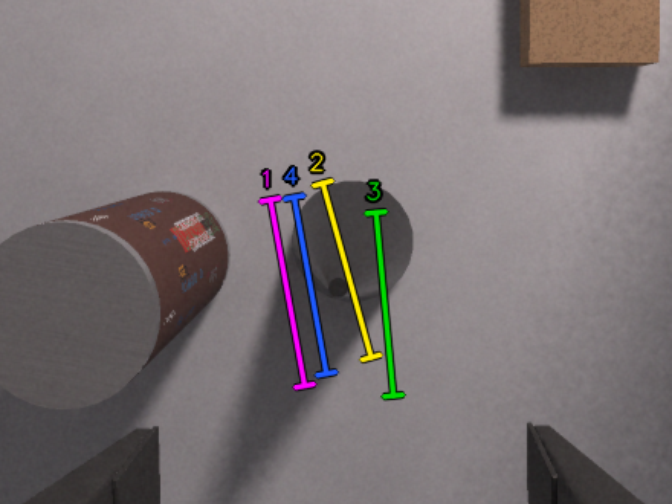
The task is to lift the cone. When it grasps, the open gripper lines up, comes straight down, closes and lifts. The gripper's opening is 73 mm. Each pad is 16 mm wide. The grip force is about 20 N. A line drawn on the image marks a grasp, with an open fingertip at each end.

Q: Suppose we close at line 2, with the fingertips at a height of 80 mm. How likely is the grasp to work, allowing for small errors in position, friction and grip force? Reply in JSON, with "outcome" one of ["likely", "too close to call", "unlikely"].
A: {"outcome": "likely"}
